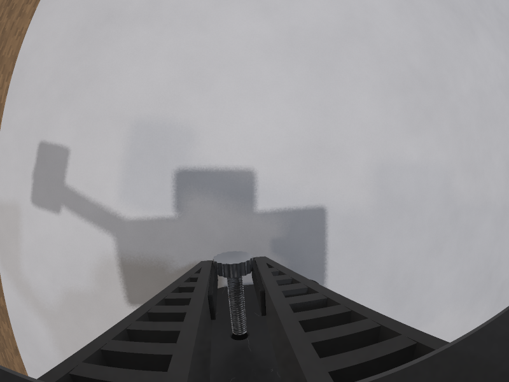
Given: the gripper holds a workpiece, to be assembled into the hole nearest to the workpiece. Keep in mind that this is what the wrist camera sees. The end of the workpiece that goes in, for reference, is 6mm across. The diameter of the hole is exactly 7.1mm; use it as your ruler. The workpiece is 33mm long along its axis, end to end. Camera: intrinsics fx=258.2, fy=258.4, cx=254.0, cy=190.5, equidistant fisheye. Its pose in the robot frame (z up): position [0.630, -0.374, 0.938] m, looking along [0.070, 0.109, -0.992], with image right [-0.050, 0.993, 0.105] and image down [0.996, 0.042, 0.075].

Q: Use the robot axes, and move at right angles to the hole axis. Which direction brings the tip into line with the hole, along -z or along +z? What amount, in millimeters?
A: 5.8 mm -z
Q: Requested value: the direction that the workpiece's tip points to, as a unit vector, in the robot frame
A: [0.99, 0.11, 0.00]
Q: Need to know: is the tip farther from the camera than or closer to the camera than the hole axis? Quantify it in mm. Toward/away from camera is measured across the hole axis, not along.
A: 5.8 mm closer
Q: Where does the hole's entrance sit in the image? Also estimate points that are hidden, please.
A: (239,334)
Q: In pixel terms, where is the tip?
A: (239,331)
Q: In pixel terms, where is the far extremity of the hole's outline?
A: (239,330)
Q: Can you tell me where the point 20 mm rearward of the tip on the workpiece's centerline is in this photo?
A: (235,288)
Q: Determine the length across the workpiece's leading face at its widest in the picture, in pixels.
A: 14
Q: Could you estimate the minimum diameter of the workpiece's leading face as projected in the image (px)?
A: 8
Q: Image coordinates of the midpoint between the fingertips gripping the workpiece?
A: (234,269)
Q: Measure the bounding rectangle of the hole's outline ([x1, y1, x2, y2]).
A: [231, 330, 247, 339]
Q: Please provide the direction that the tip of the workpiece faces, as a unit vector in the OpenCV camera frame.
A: [0.06, 1.00, 0.08]
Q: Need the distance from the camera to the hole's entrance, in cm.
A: 11.7 cm
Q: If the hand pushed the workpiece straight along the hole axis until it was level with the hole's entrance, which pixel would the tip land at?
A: (240,342)
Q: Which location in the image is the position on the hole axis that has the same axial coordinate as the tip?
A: (238,323)
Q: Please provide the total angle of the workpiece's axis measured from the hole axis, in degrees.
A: 0
